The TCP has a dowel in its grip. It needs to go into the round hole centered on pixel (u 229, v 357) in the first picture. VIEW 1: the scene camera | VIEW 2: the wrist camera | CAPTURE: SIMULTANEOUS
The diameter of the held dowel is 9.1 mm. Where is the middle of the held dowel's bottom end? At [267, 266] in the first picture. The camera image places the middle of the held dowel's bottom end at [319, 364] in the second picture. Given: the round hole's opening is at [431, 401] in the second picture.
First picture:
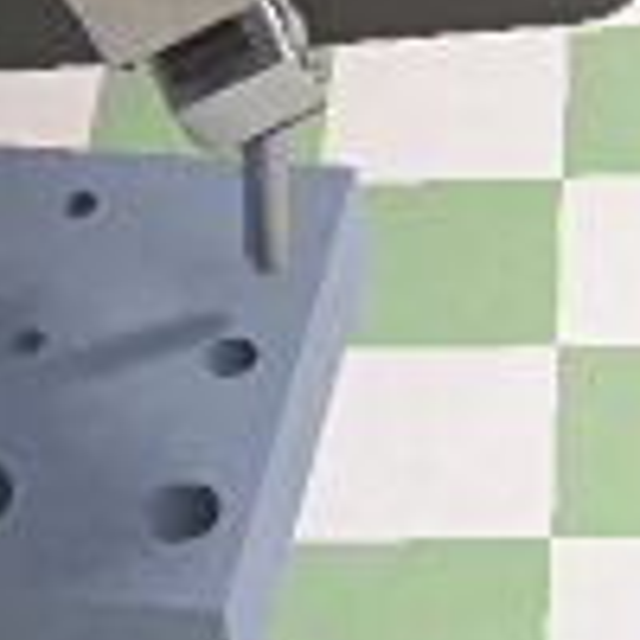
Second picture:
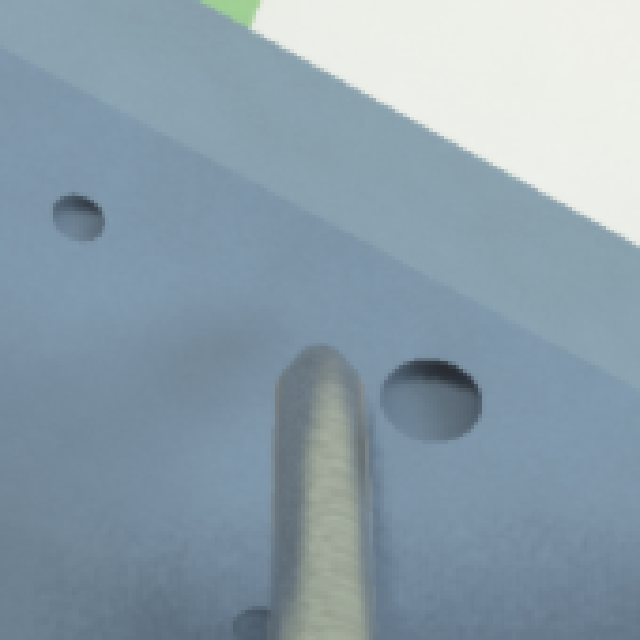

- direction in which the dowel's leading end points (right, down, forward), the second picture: [-0.03, -0.58, 0.81]

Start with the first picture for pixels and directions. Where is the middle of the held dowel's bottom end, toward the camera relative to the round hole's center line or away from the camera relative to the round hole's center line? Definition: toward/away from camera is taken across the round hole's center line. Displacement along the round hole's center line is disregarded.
away
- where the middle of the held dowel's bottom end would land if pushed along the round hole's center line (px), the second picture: [336, 303]

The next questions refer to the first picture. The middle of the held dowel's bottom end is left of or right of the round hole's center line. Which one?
right

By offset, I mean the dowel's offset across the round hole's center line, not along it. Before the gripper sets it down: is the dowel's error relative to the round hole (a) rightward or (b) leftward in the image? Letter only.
a
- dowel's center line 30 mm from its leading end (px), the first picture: [264, 168]

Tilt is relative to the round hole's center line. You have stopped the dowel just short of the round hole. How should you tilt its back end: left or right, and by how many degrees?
Left, 4°

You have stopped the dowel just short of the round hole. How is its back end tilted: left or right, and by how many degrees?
Right, 4°
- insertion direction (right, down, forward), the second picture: [0.13, -0.61, 0.78]
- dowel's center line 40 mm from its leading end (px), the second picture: [322, 623]
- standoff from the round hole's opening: 11.7 mm
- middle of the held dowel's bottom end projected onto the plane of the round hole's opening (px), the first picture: [273, 308]
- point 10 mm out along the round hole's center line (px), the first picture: [224, 320]

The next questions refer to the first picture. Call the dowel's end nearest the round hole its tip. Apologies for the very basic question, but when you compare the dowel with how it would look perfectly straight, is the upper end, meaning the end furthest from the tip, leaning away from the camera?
No

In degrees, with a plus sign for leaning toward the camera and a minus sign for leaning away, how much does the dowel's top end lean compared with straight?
+9°
